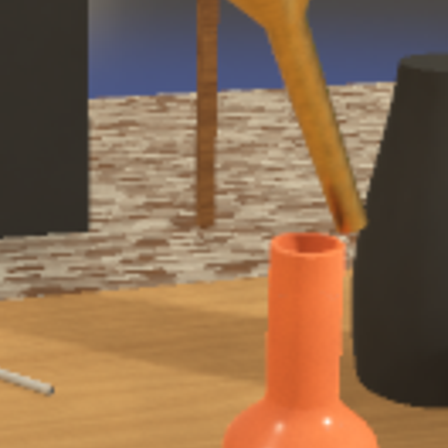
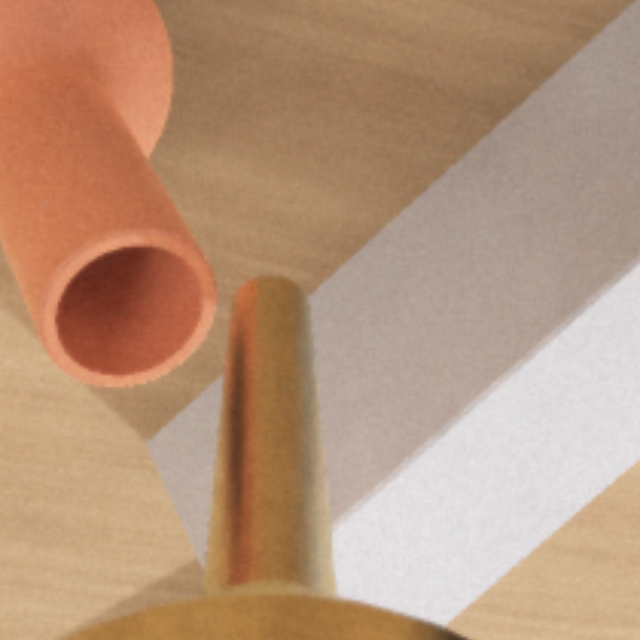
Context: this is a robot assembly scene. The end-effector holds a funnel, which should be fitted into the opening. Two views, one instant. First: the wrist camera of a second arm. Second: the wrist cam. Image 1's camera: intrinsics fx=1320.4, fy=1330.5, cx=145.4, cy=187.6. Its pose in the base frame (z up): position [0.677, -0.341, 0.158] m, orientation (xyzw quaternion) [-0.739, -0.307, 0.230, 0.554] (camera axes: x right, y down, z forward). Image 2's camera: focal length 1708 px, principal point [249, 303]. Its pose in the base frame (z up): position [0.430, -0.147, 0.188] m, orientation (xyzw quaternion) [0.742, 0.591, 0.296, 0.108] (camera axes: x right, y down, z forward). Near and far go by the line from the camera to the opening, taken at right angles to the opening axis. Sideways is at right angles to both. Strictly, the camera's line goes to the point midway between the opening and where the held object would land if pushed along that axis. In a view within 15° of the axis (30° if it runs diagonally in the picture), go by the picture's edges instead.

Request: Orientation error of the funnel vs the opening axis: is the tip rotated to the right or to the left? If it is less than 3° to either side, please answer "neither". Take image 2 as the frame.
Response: right
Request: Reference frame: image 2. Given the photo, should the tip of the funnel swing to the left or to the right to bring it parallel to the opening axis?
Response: left
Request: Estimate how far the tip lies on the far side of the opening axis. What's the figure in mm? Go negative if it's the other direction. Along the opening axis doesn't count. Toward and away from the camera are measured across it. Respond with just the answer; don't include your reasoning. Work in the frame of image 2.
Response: 6.0
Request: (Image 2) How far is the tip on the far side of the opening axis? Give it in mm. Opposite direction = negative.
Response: 6.0
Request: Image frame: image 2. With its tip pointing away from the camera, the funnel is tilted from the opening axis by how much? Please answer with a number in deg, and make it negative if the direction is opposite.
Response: 15.2
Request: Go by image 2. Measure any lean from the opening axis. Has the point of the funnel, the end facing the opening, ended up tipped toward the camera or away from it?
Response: Away from it
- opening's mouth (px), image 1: [307, 243]
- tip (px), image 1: [352, 225]
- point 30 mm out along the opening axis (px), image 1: [312, 103]
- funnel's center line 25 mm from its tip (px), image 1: [318, 121]
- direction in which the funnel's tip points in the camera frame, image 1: [0.34, 0.88, 0.34]
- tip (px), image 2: [270, 312]
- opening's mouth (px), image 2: [130, 311]
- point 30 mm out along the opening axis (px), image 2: [237, 528]
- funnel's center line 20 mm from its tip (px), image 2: [270, 422]
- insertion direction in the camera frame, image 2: [-0.31, -0.51, 0.80]
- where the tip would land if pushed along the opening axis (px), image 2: [263, 301]
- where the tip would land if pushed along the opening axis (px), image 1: [351, 233]
